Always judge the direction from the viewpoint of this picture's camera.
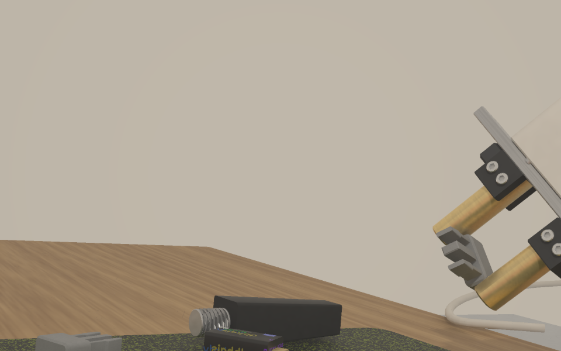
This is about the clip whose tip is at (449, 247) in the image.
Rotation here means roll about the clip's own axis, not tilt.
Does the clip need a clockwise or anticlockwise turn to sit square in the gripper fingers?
anticlockwise
